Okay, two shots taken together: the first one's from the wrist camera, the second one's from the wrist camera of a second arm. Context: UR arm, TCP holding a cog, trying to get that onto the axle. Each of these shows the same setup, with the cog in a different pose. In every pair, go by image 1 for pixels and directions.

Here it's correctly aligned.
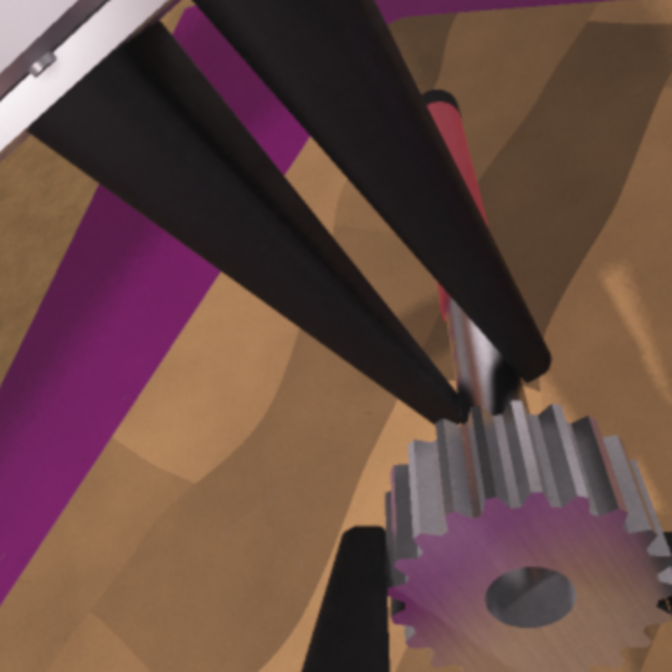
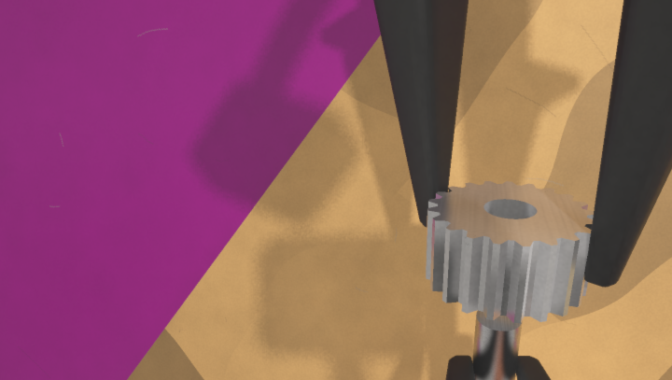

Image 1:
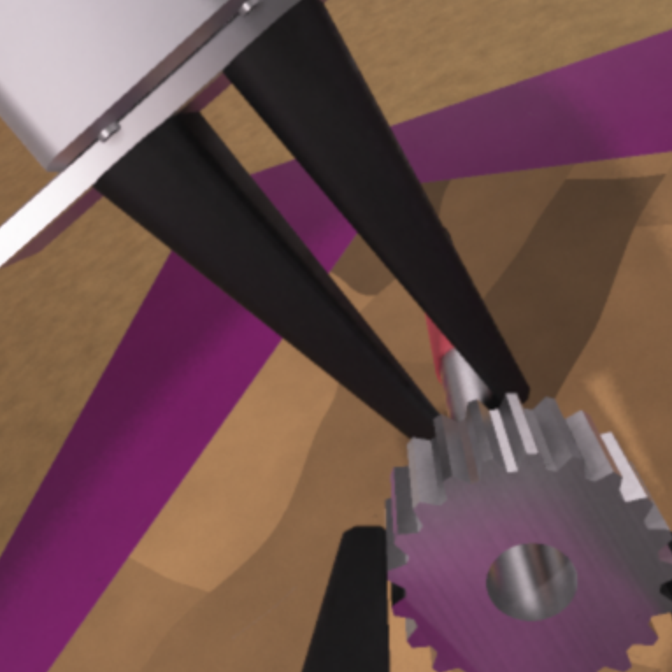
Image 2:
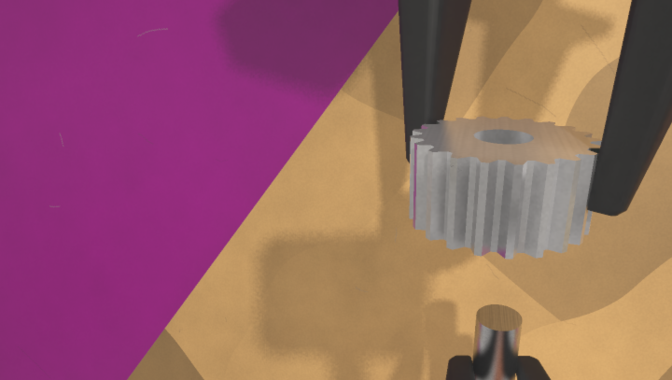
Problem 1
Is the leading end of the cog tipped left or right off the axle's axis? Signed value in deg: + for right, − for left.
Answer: 0
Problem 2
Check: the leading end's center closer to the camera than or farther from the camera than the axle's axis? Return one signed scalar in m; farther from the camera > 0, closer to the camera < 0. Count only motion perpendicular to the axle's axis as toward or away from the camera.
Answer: -0.007
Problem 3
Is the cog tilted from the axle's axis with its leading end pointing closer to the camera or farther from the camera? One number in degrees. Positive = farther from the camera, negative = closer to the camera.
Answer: 0
